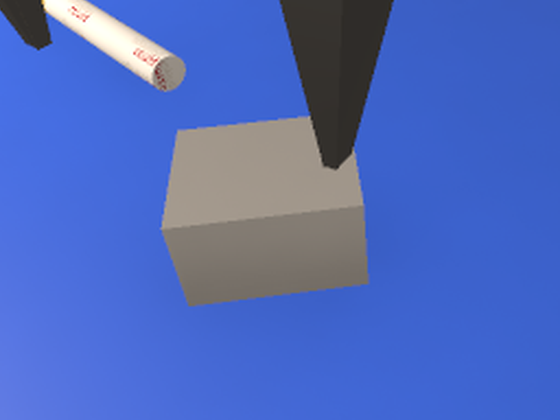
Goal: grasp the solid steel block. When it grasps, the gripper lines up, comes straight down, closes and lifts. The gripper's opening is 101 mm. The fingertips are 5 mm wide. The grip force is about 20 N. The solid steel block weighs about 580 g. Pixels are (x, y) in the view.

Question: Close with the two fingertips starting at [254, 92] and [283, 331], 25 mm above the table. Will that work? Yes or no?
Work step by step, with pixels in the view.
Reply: Way in: clear.
The fingers overlap it by 9 mm from their tips.
Width at the pads: 41 mm
Once gripped, the pads press on it about 5° from head-on.
Weight: about 580 g
Center of mass: [271, 205], 1 mm horizontally from the middle of where it's gripped
The pads can hold that.
Answer: Yes
